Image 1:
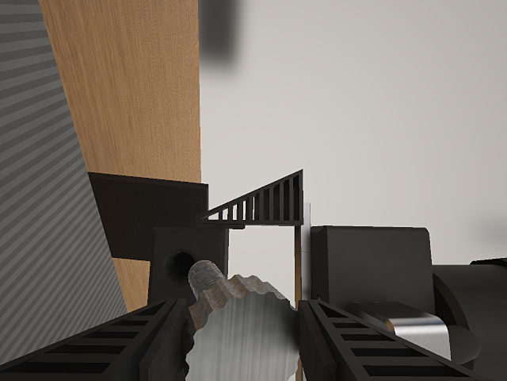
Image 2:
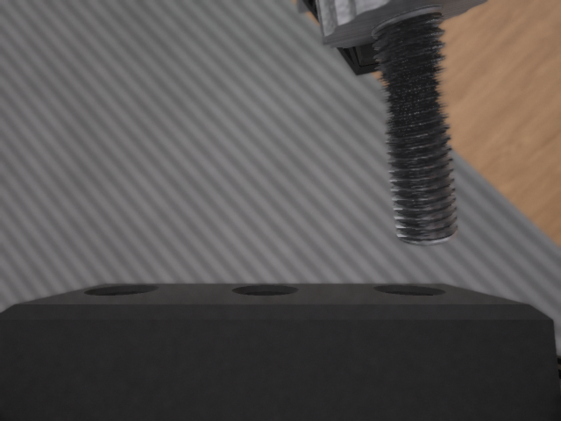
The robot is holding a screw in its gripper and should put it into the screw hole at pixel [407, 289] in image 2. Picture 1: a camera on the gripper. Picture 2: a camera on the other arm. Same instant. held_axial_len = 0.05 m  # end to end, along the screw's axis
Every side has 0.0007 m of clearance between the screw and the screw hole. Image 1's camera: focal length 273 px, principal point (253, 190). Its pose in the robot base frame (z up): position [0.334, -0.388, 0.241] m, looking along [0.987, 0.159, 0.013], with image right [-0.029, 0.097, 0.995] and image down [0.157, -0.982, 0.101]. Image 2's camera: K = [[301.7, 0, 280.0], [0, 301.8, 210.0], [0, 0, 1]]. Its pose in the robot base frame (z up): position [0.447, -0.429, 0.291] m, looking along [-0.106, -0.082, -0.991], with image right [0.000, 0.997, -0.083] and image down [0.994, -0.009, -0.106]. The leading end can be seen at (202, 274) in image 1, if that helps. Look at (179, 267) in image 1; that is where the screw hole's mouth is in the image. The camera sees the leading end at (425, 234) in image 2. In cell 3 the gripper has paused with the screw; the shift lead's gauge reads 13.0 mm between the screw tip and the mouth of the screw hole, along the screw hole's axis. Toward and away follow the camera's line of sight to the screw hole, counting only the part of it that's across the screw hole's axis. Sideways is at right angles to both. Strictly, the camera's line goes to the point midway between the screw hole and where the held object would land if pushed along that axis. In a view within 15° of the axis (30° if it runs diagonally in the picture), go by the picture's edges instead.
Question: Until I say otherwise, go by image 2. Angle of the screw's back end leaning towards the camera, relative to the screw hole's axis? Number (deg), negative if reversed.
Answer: 24.6
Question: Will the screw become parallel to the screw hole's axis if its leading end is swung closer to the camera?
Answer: Yes
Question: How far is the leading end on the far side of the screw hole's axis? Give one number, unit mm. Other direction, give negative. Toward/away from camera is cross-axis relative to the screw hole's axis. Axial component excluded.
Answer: -11
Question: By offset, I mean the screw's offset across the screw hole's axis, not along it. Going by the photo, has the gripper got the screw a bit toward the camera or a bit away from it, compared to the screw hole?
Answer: A bit toward the camera, 11 mm.
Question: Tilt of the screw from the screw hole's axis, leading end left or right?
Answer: Right
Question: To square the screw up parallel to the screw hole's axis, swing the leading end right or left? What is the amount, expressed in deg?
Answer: 2.7° left
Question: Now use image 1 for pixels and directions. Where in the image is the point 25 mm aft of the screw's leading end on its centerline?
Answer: (219, 302)
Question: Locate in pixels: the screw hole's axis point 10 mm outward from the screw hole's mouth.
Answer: (173, 270)
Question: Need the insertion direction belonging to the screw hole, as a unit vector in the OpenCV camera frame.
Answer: [-0.03, 0.16, 0.99]
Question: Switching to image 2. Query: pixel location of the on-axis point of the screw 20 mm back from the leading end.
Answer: (416, 137)
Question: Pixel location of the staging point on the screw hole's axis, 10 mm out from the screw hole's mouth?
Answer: (405, 248)
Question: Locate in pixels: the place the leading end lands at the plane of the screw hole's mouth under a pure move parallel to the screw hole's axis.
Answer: (428, 299)
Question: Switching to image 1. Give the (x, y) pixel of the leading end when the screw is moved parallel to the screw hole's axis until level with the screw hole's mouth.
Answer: (207, 269)
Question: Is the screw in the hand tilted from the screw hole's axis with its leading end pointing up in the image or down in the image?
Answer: Up
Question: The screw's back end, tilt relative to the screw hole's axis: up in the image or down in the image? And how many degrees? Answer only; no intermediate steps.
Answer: 12.5° down
